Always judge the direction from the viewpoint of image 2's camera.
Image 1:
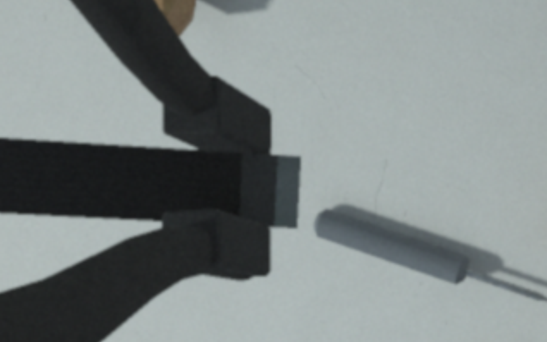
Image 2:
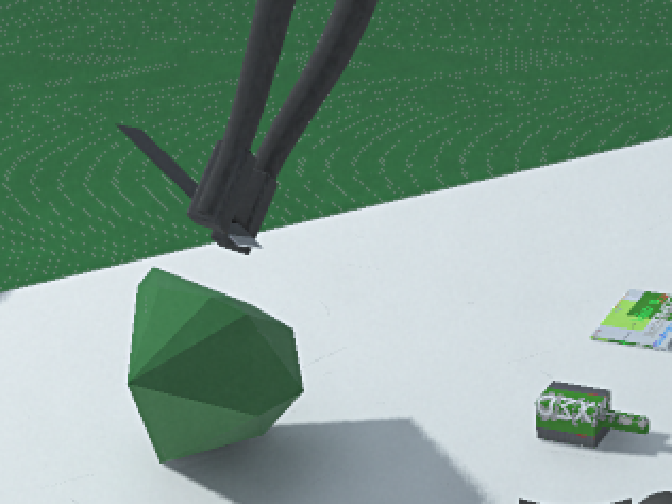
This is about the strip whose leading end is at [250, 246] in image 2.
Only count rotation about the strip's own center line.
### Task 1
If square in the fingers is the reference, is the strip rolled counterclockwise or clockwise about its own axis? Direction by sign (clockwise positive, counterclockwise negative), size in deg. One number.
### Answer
-18
